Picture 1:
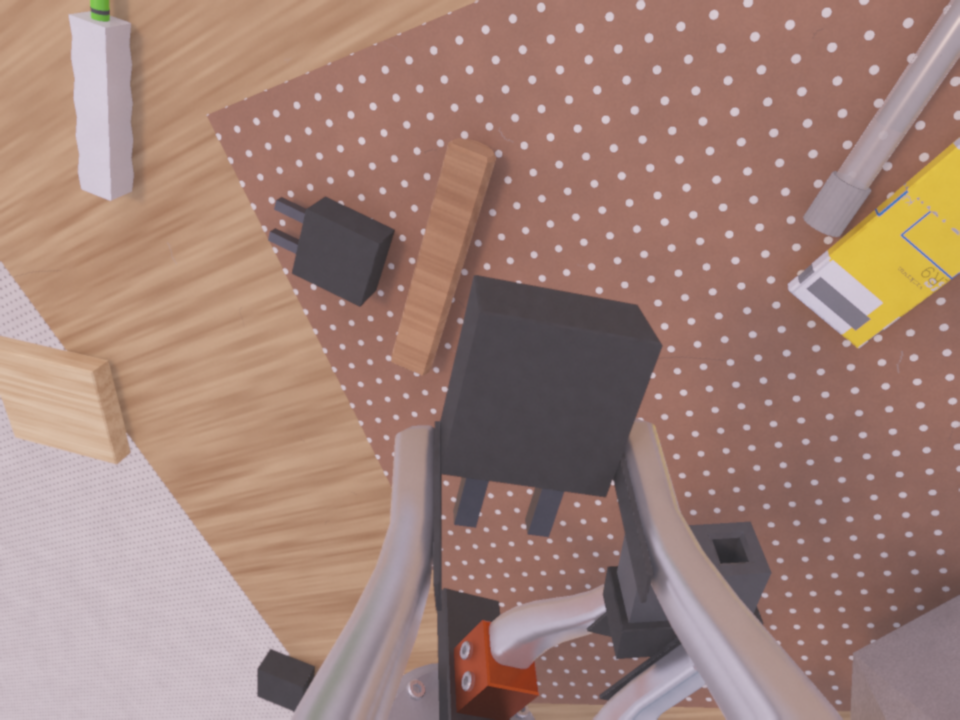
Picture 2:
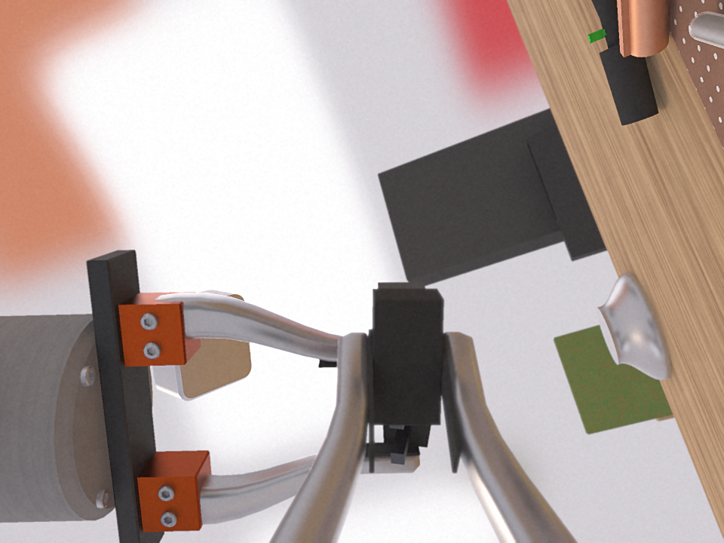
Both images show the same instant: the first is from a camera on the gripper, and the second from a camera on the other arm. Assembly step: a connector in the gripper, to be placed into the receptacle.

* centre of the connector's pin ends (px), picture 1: (500,523)
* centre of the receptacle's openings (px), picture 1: (696,550)
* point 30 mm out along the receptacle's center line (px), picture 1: (734,430)
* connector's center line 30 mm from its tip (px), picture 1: (548,362)
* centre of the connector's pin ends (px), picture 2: (396,441)
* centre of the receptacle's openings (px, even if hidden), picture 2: (399,328)
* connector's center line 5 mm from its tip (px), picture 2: (399,428)
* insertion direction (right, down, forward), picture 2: [0.00, 0.19, -0.98]
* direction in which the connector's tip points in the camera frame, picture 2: [-0.22, 0.41, -0.88]
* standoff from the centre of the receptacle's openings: 10.2 mm
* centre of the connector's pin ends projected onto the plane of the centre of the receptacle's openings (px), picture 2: (399,461)
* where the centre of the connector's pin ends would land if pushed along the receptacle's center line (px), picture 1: (500,560)
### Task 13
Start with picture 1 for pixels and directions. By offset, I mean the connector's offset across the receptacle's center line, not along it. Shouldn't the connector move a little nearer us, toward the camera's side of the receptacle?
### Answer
No
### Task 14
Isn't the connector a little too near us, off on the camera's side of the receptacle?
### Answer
Yes
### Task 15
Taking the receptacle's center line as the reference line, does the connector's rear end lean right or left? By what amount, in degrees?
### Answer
right, 9°
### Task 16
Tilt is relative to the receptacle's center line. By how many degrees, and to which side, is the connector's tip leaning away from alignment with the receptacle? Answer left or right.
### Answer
9 degrees, left
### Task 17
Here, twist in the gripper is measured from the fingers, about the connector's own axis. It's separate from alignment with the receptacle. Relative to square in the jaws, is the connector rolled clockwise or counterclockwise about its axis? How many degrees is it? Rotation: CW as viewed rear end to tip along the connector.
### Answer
counterclockwise, 2°
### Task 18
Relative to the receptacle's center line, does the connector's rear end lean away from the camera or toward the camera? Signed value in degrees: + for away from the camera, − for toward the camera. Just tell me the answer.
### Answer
17
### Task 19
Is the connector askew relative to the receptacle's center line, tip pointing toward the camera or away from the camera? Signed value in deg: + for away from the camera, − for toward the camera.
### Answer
-17
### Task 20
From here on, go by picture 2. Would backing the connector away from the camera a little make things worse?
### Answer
Yes
